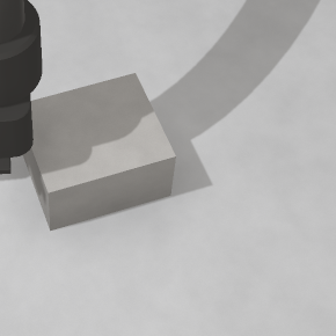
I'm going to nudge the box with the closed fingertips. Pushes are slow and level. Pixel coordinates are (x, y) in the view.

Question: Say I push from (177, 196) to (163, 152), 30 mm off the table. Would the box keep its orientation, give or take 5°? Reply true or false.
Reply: false
